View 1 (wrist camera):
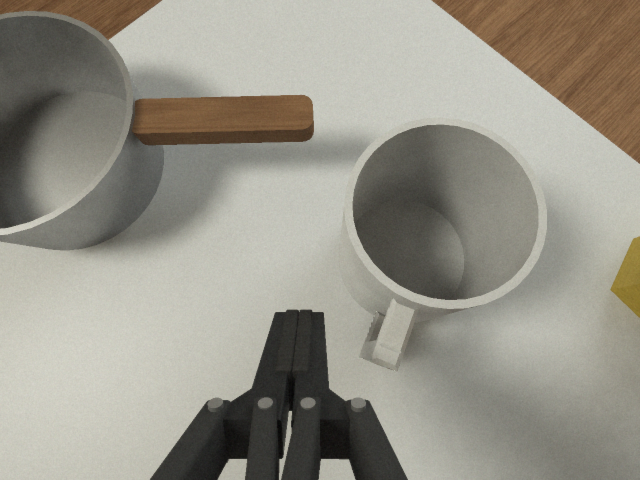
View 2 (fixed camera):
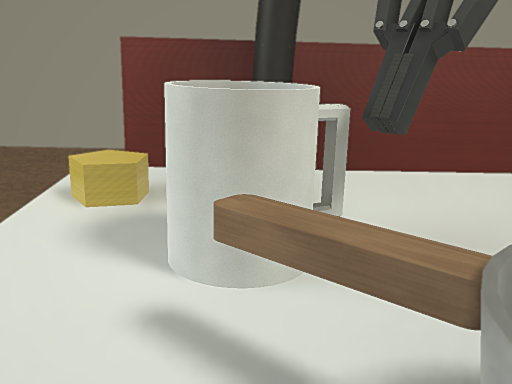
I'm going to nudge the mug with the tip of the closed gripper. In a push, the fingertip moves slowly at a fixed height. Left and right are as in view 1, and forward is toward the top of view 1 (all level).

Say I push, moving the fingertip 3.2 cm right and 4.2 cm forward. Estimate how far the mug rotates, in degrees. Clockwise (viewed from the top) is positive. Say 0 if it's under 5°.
17
